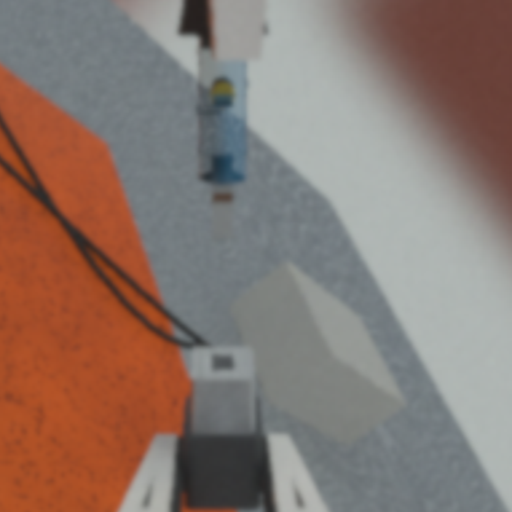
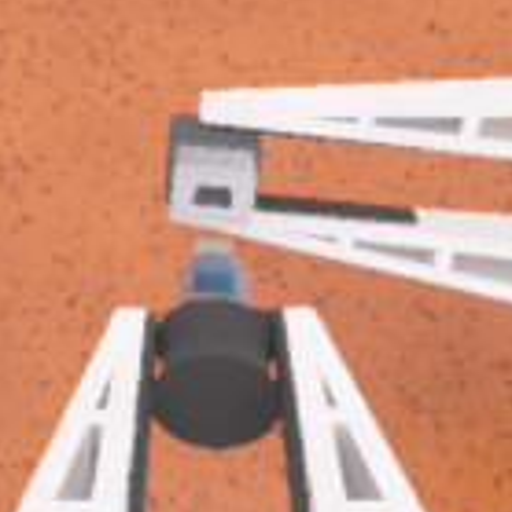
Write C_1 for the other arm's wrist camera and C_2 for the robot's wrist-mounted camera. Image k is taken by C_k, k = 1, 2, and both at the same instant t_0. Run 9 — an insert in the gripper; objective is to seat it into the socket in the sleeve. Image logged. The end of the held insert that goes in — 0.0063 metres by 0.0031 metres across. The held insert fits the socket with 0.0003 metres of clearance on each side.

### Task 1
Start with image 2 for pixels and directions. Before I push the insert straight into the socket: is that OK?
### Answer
Yes. It's lined up and straight, so push it straight in.
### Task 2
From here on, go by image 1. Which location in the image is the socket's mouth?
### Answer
(222, 362)
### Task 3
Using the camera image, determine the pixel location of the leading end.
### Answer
(222, 234)
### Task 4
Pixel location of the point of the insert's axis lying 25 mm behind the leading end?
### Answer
(222, 64)
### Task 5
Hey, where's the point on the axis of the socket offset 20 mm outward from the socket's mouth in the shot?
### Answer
(222, 245)
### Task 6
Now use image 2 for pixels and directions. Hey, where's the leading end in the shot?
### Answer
(213, 250)
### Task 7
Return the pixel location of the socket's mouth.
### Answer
(212, 196)
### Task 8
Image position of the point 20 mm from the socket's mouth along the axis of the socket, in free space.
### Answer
(213, 244)
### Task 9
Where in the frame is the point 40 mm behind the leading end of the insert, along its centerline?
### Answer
(215, 386)
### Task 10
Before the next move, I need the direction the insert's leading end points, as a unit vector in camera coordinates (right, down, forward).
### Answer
[0.01, -0.40, 0.92]
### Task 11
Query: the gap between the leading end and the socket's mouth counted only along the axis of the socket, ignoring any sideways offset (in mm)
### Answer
21.7 mm
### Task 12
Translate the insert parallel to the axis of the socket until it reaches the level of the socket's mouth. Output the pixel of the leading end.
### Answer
(212, 197)
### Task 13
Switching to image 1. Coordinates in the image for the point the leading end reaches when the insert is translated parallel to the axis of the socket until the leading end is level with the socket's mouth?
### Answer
(222, 362)
